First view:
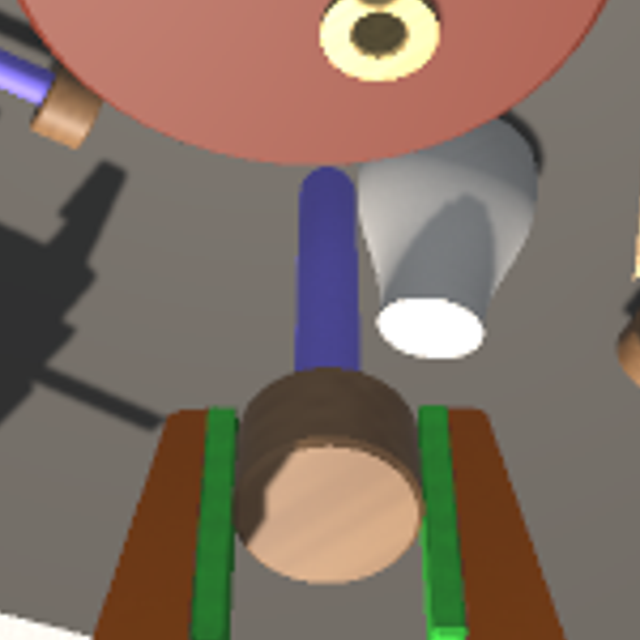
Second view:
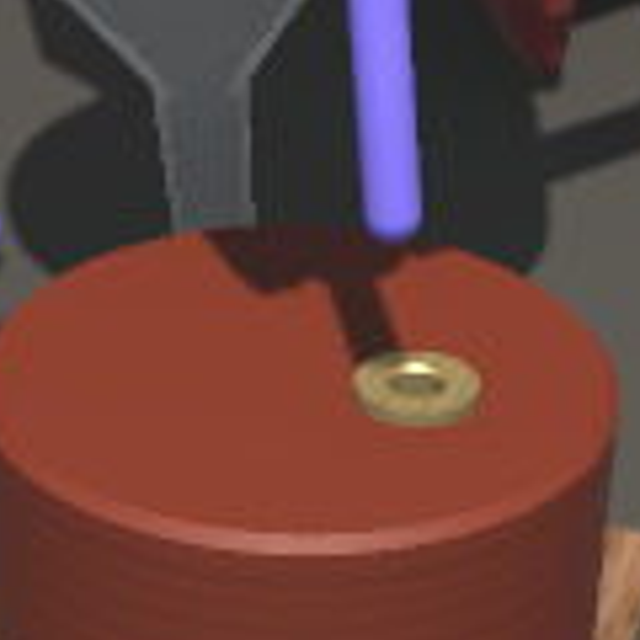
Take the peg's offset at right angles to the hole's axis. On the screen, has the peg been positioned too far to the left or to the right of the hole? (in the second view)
It has been positioned too far to the left.
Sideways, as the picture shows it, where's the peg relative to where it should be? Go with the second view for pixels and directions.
Too far left
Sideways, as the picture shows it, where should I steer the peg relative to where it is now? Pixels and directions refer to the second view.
Further right
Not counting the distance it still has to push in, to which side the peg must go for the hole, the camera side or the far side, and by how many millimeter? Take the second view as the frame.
To the far side, 6.2 mm.
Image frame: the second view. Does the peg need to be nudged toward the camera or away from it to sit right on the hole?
Away from it
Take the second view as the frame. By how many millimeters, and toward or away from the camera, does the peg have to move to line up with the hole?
6.2 mm away from the camera.
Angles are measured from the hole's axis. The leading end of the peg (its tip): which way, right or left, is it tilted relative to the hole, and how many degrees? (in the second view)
Right, 7°
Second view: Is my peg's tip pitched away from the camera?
No.
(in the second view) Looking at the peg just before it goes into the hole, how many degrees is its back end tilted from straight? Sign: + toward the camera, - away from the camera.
-10°
